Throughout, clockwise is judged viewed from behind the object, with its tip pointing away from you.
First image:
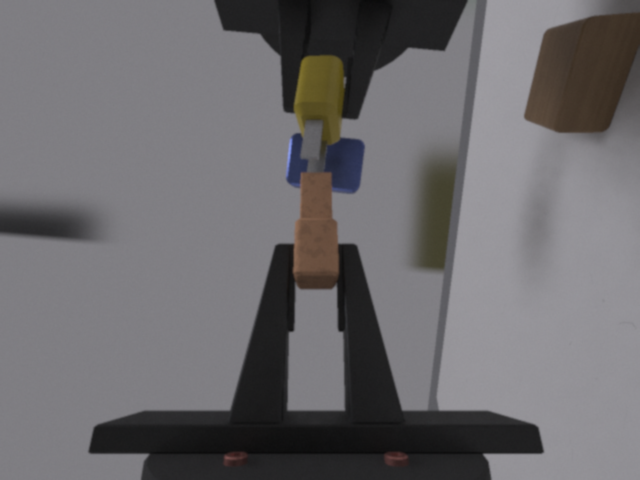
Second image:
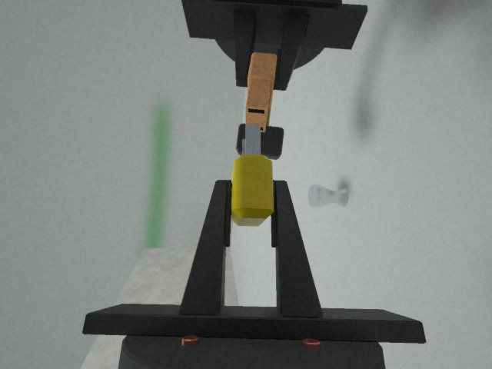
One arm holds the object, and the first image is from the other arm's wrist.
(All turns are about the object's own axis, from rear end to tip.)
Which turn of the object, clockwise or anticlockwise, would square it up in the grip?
Anticlockwise
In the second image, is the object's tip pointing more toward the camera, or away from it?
Away
